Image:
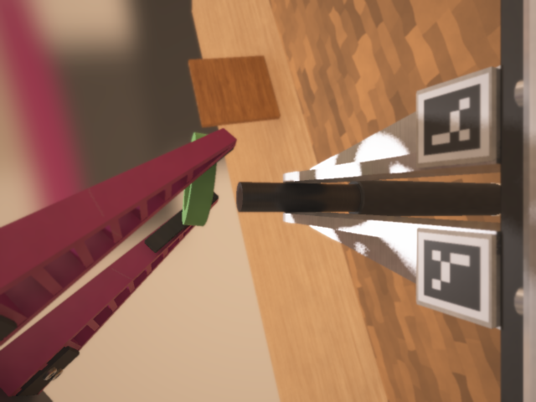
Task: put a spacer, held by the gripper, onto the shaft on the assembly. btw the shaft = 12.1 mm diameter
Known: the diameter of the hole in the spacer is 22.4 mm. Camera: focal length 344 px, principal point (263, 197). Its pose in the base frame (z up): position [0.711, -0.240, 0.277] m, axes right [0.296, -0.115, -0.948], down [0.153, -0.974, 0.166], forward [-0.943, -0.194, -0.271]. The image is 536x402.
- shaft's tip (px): (239, 197)
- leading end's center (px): (208, 181)
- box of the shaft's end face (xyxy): [236, 181, 242, 212]
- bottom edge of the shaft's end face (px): (239, 212)
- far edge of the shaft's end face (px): (236, 196)
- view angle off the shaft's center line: 77 deg
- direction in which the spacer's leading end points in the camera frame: [0.95, 0.11, 0.29]
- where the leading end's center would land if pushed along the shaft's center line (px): (245, 182)

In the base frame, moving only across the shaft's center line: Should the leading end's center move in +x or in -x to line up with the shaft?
-x

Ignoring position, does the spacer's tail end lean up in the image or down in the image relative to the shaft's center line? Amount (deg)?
up, 6 deg

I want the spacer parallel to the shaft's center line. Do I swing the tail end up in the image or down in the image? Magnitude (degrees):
down, 6 deg

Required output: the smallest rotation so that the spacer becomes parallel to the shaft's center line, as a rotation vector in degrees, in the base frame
[6, 1, 0]

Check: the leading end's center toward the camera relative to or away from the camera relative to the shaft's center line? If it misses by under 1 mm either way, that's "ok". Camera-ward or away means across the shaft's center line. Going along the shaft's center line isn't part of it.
toward

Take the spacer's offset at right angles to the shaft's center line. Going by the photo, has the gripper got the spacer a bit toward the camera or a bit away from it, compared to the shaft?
A bit toward the camera, 10.5 mm.

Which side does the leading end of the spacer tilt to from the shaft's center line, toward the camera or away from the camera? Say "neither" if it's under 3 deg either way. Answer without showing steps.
neither

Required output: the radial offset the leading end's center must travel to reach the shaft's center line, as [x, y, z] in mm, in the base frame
[-9.7, -6.9, 1.1]

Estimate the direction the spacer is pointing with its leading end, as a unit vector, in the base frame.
[0.02, -0.28, -0.96]

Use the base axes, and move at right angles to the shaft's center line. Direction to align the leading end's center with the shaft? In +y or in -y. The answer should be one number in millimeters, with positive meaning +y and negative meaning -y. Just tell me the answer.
-6.9
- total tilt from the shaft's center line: 6 deg
